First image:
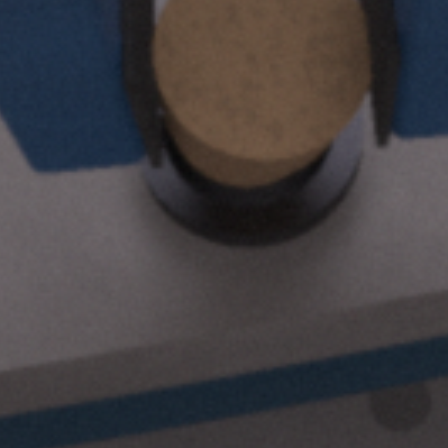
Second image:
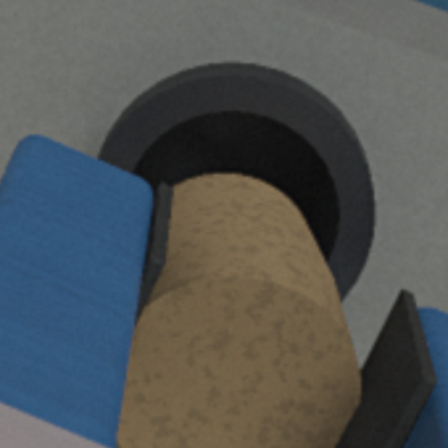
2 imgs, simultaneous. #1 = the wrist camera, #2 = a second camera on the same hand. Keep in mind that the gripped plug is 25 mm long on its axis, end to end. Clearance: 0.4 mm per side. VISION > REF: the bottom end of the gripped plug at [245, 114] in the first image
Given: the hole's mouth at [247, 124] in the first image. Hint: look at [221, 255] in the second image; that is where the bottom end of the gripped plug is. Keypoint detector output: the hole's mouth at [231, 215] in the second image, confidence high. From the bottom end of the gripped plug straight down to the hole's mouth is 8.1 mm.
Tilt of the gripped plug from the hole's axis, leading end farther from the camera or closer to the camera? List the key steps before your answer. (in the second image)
If it were straight, the gripped plug would be seen about 18° from end-on
It's seen about 28° from end-on
Its rear end leans 28 - 18 = 10° farther from the camera, so its leading end points closer to the camera
Final answer: closer
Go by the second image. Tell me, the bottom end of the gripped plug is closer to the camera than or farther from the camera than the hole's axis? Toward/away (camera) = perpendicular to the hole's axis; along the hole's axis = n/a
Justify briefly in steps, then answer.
The second image: leading end at [221, 255], hole at [231, 215]
The first image: leading end at [245, 114], hole at [247, 124]
Let g be the gap along the axis, d the offset away from the second image's camera, and s the offset to the right in the second image
s ≈ -0.8 mm
In the second image it looks 4.0 mm out along the axis: 0.29 g + 0.96 d + 0.01 s = 4.0
In the first image it looks 1.2 mm out along the axis: 0.36 g - 0.88 d + 0.31 s = 1.2
Solving: g = 8.2 mm, d = 1.7 mm
Final answer: farther
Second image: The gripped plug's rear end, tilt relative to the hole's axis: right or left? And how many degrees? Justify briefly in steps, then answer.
Leading end at [221, 255]
20 mm back along its center line: [229, 359]
If it were straight, that would be at [218, 325]
The difference has a component of 12.8 px right
At about 11.14 px/mm, that's 12.8 / 11.14 = 1.1 mm
Its rear end leans asin(1.1 / 20) = 3° that way, so its leading end points left
Final answer: 3° right
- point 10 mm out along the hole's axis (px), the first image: [243, 94]
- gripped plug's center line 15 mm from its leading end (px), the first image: [255, 79]
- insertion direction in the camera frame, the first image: [-0.02, 0.29, 0.96]
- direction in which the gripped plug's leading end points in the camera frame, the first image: [-0.15, 0.17, 0.97]
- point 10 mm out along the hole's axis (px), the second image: [230, 245]
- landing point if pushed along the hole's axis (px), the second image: [223, 231]
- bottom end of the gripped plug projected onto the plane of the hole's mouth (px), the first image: [248, 137]
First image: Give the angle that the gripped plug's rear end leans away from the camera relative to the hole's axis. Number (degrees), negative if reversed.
-8
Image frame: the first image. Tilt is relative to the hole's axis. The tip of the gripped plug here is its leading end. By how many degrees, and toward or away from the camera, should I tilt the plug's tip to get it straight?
8 degrees, toward the camera.
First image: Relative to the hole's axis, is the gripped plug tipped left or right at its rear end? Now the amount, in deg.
6° right
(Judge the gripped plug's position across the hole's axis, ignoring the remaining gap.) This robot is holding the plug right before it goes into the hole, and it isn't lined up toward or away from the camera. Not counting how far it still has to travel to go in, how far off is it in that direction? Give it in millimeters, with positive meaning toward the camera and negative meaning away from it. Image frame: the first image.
+1.8 mm
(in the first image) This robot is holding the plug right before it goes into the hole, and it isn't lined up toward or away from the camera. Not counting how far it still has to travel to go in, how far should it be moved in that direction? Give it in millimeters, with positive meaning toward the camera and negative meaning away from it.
-1.8 mm
